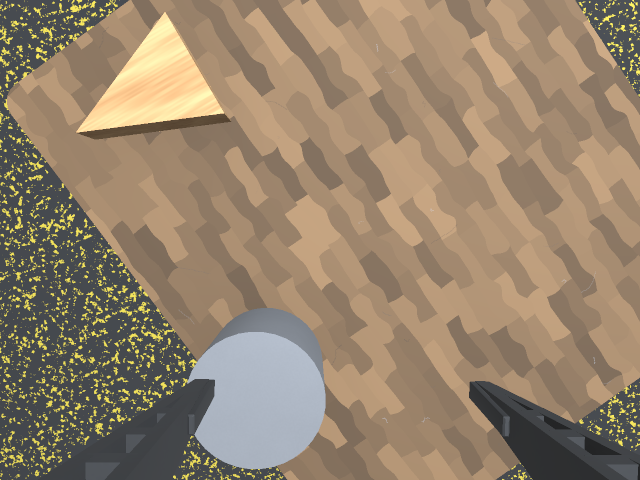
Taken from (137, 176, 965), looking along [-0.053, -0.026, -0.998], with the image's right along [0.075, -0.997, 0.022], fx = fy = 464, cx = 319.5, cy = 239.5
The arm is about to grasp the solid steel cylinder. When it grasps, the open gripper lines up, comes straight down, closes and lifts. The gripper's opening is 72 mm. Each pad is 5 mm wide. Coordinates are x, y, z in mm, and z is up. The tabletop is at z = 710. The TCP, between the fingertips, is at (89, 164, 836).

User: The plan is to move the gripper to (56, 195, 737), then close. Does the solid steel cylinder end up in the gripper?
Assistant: Yes.

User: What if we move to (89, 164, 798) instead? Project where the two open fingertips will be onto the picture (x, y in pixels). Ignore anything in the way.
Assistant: (236, 348) and (433, 350)

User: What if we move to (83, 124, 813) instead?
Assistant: (346, 386) and (558, 388)

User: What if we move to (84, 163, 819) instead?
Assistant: (225, 383) and (449, 385)

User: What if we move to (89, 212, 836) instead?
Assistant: (39, 376) and (298, 378)
